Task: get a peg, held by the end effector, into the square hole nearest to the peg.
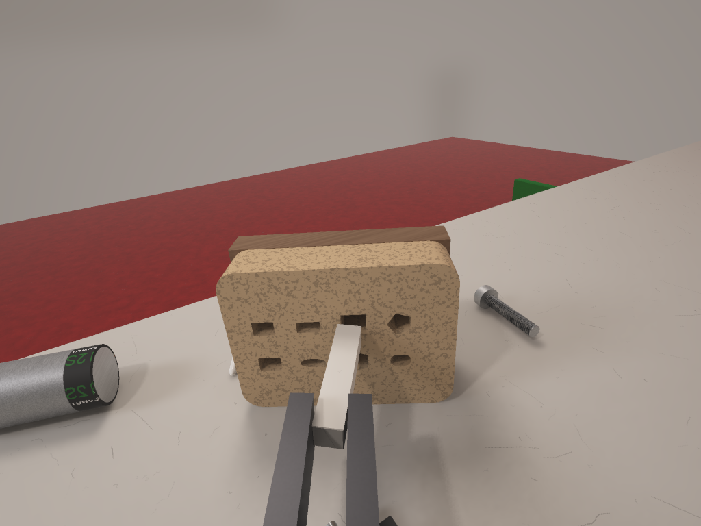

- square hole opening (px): (353, 325)
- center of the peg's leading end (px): (349, 333)
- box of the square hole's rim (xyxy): [340, 315, 366, 336]
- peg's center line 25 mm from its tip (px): (340, 376)
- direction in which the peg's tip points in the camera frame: [0.14, -0.53, 0.84]
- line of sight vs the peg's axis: 43.1°
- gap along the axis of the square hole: 3 mm
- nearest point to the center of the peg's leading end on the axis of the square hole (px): (353, 329)
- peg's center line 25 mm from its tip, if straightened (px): (347, 372)
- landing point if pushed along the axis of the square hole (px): (349, 329)
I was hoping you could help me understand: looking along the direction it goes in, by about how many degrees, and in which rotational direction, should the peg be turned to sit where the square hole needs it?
4.5° counterclockwise
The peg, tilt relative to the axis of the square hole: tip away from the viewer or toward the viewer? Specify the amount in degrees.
toward, 5.7°
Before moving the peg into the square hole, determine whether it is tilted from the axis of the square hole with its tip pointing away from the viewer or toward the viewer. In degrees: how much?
toward, 5.7°
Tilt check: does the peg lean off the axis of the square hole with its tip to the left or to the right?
right
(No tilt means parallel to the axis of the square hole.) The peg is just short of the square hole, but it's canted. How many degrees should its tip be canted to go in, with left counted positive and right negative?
+5.7°
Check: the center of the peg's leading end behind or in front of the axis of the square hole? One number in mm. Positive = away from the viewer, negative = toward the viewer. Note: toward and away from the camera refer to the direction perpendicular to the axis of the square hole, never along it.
2
